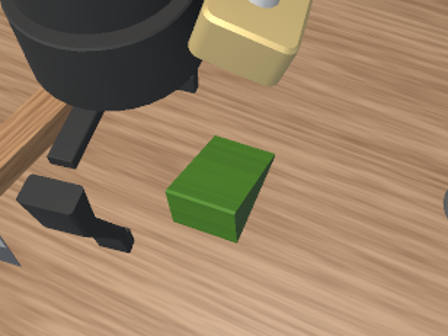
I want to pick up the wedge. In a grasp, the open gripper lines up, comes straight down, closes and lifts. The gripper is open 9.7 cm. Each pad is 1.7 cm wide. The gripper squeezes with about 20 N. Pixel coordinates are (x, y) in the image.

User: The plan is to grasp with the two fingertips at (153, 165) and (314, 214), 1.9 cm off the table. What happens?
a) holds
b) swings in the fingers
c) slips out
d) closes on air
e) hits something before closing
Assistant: a
